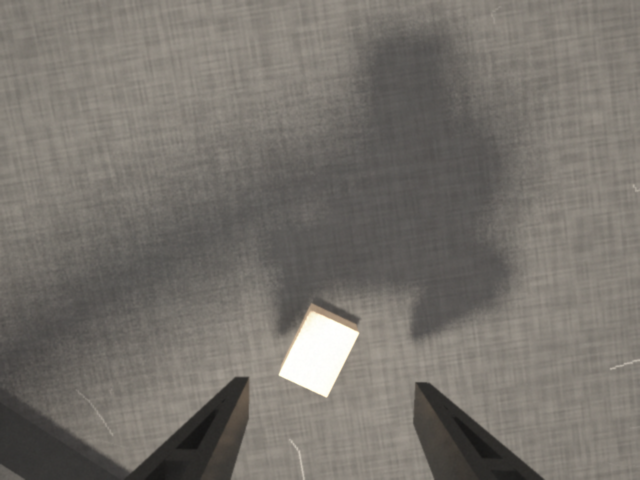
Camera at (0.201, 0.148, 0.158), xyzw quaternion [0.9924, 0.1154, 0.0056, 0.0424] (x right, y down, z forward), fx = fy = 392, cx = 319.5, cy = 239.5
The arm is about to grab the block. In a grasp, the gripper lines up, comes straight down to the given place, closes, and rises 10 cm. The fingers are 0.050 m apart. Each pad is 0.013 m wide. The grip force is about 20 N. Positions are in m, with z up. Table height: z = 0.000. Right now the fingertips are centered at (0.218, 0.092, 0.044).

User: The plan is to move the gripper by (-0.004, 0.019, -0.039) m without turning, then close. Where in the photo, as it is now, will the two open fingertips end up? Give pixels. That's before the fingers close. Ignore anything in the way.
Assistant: (267, 303) and (393, 307)

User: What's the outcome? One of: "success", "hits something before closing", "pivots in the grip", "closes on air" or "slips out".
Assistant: slips out

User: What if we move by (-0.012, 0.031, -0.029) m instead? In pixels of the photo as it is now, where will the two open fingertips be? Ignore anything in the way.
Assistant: (251, 272) and (386, 277)

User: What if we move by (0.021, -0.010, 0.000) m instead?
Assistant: (308, 443) and (471, 448)

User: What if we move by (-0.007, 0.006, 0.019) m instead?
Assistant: (212, 405) and (409, 411)
